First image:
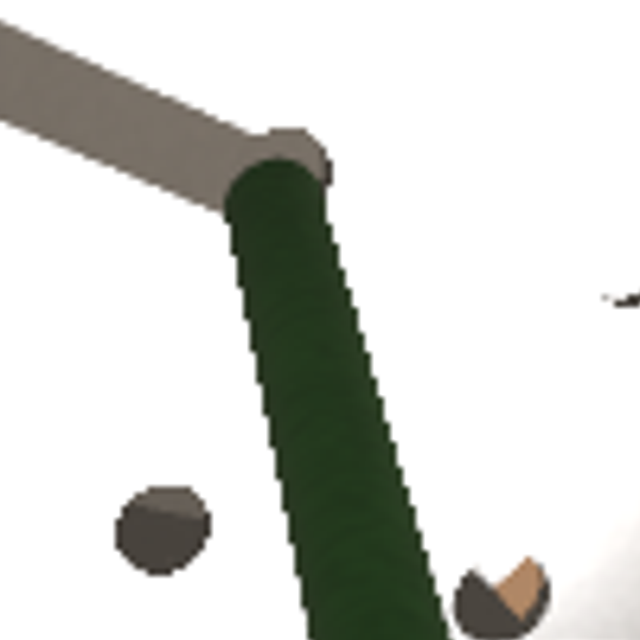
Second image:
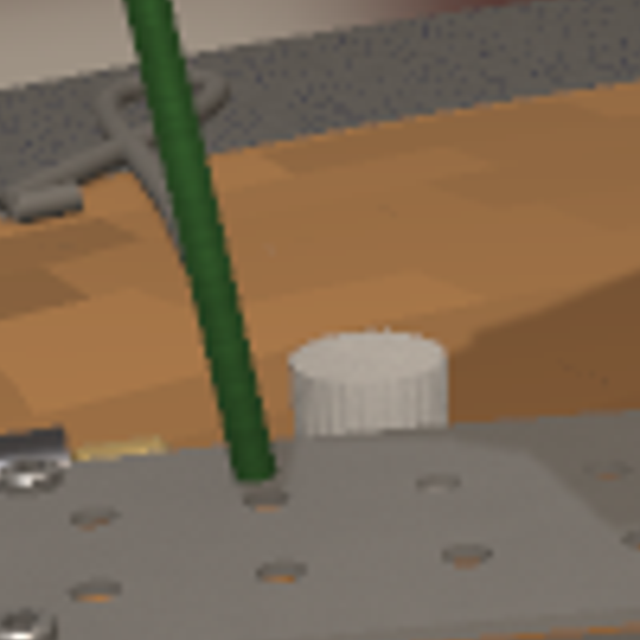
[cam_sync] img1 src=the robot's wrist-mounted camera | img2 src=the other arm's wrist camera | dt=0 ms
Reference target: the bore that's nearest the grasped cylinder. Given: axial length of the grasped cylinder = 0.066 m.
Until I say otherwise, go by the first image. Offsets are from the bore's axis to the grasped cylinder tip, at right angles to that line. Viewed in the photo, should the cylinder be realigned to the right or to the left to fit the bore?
Right
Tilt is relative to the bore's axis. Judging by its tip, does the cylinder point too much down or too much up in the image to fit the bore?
up
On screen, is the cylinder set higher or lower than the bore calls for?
lower
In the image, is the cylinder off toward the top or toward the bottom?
Bottom
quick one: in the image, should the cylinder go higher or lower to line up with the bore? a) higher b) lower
a
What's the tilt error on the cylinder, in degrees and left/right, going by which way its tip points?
8° right
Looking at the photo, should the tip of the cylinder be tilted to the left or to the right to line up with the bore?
To the left.
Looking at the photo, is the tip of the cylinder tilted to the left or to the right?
To the right.
